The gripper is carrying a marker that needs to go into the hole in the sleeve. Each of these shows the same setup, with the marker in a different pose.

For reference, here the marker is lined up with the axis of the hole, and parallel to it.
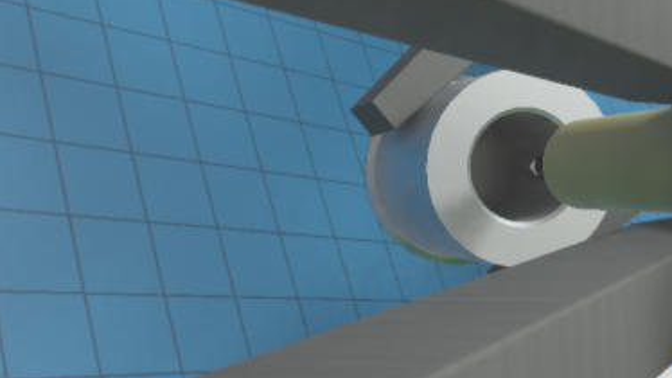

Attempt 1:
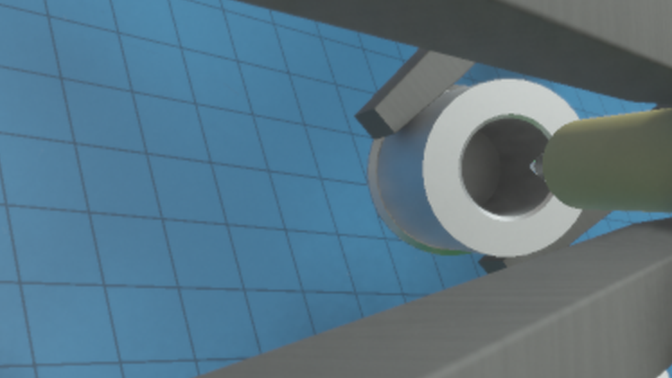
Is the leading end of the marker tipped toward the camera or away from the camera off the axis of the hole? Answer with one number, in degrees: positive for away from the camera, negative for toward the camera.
0
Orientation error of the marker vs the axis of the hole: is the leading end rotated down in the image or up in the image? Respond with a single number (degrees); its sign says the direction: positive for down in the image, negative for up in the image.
0
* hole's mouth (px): [511, 167]

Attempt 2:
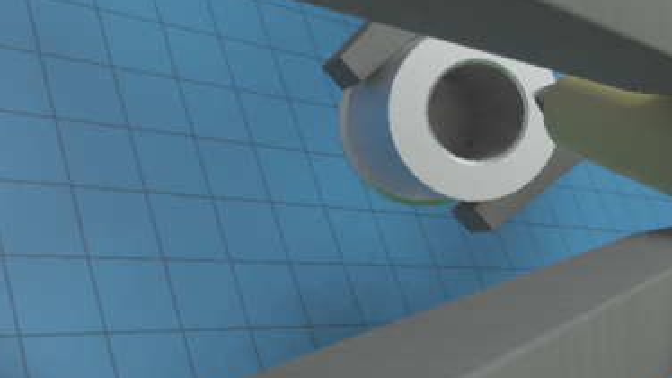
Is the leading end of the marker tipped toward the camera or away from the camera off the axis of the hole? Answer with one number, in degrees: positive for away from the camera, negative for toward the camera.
2
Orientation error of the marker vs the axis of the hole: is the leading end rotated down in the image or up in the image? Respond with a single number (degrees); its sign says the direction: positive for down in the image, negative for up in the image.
-11
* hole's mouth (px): [478, 111]

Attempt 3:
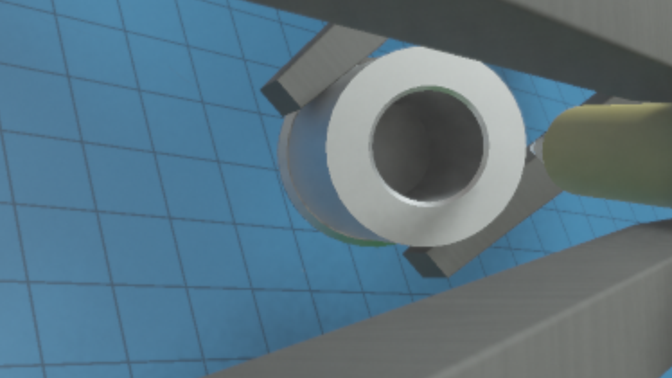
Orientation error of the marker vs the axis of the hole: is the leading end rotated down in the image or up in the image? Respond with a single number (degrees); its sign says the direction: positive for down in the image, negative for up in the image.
-3
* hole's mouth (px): [430, 145]

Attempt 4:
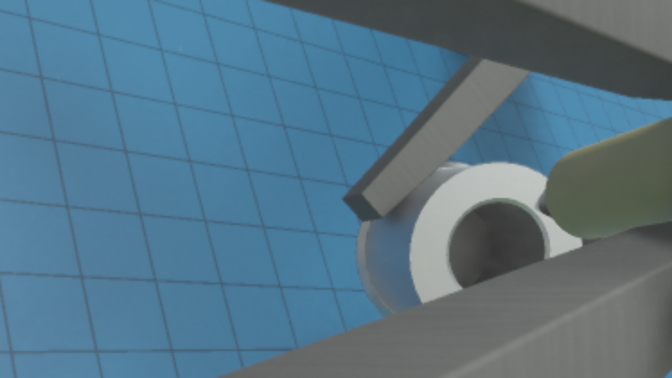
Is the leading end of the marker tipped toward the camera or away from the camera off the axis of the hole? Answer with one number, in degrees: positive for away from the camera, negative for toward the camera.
1
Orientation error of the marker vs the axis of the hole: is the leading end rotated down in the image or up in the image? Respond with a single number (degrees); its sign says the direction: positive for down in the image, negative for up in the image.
5
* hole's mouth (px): [499, 252]

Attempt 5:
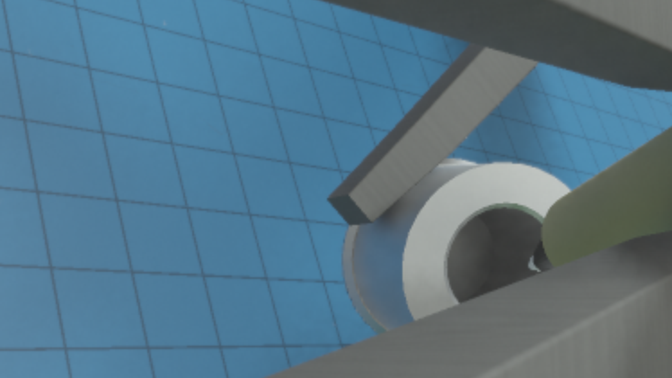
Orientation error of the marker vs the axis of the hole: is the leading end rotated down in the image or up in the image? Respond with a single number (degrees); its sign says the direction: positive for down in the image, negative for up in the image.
15
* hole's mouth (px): [504, 264]

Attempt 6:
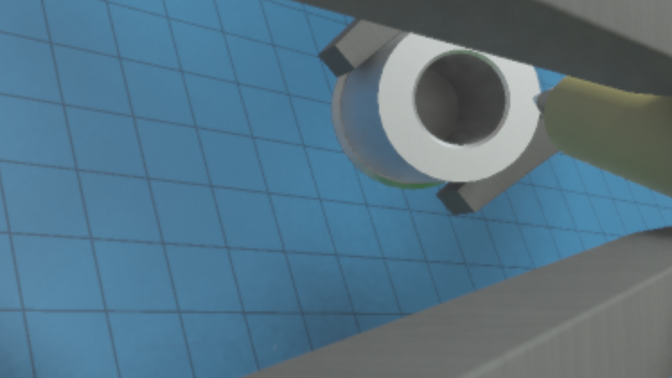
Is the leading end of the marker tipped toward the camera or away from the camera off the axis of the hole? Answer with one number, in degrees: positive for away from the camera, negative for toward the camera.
2
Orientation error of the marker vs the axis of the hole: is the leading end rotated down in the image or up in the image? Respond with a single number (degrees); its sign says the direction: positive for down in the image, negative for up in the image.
-10
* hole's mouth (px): [462, 99]
